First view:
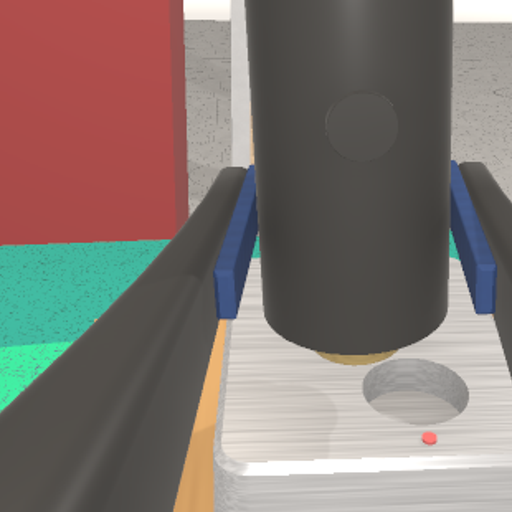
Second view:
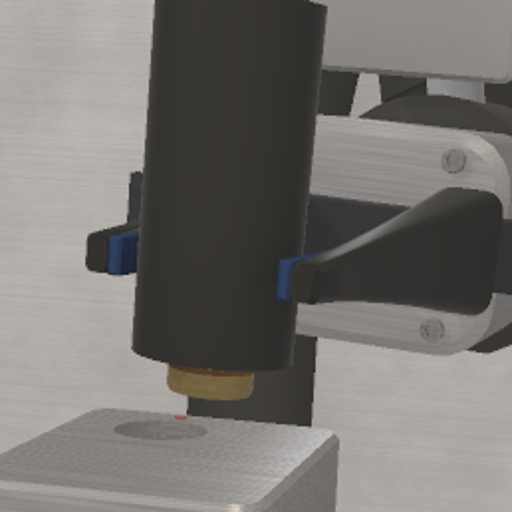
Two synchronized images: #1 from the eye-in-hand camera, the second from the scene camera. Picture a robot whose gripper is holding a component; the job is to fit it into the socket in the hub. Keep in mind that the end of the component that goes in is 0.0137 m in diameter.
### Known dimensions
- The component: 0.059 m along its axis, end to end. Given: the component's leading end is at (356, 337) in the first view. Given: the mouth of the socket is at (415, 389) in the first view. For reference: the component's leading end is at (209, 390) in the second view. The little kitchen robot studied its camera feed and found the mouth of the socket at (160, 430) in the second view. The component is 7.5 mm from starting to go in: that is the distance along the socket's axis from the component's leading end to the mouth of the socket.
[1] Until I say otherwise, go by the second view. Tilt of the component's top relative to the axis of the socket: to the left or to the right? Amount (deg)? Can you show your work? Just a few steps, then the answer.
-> Tip at (209, 390)
50 mm back along its center line: (236, 62)
If it were straight, that would be at (218, 61)
The difference has a component of 18.0 px to the right
At about 6.68 px/mm, that's 18.0 / 6.68 = 2.7 mm
Its top leans asin(2.7 / 50) = 3° that way, so its tip points to the left
Answer: 3° right

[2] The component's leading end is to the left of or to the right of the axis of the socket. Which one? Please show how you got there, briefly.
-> Tip at (209, 390), socket at (160, 430)
Gap along the axis ≈ 7.5 mm
Pushed straight in, it lands at (208, 437)
Its miss has a component of 47.4 px to the right
Scale that way ≈ 6.18 px/mm
Offset = 47.4 / 6.18 = 7.7 mm
Answer: Right

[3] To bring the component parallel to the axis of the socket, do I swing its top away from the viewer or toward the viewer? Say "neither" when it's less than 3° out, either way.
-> neither

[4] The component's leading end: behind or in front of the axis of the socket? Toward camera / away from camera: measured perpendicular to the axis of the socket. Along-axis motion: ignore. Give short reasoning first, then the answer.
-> The second view: tip at (209, 390), socket at (160, 430)
The first view: tip at (356, 337), socket at (415, 389)
Let g be the gap along the axis, d the offset away from the second view's camera, and s the offset to the right in the second view
s ≈ 7.7 mm
In the second view it looks 6.5 mm out along the axis: 0.98 g + 0.21 d = 6.5
In the first view it looks 6.0 mm out along the axis: 0.81 g - 0.51 d - 0.29 s = 6.0
Solving: g = 7.5 mm, d = -4.2 mm
Answer: In front

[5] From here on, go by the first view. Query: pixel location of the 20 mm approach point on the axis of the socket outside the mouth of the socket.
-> (424, 263)

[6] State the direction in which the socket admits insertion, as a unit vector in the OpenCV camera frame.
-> [-0.03, 0.96, 0.29]

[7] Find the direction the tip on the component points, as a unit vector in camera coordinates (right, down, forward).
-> [0.02, 0.96, 0.29]

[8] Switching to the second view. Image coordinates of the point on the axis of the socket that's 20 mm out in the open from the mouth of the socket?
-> (163, 307)

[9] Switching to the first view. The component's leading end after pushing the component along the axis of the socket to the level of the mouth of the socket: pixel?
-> (354, 383)

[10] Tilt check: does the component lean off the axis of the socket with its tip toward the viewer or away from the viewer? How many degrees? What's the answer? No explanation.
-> 0°
